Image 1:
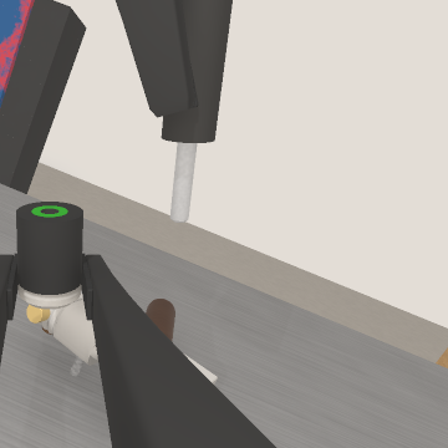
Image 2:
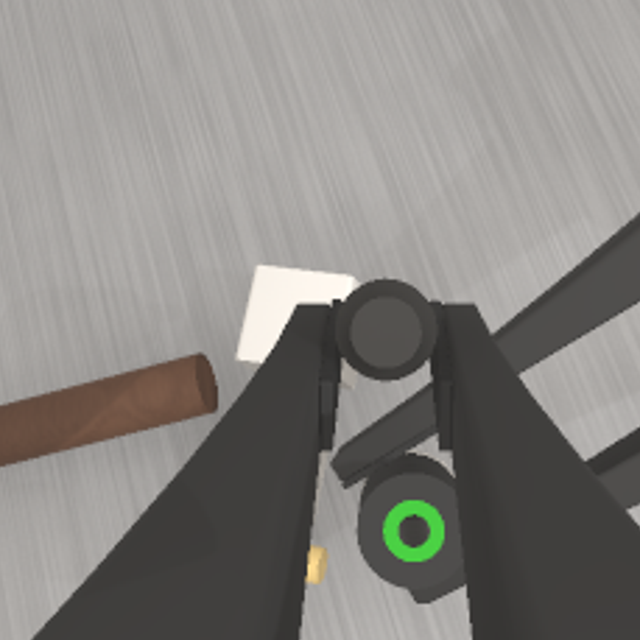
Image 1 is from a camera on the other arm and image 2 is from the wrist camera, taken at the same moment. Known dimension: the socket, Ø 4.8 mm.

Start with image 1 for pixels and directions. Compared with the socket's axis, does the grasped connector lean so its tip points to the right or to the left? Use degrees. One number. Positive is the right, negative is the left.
0.0
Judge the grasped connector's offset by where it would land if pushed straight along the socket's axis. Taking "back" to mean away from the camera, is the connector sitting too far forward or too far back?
too far forward
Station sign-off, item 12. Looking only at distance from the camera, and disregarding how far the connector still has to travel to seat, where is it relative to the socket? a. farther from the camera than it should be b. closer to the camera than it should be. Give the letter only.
b
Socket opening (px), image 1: (49, 211)
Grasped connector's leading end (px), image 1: (178, 220)
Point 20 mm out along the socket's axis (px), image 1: (49, 129)
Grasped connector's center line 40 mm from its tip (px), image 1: (200, 21)
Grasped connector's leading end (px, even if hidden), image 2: (386, 318)
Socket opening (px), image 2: (414, 531)
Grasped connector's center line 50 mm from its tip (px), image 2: (386, 332)
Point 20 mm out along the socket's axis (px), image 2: (418, 567)
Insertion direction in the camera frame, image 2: [0.02, 0.05, 1.00]
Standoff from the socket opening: 2.1 mm
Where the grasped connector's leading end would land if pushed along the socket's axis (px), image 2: (386, 318)
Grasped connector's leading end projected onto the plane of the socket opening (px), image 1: (178, 229)
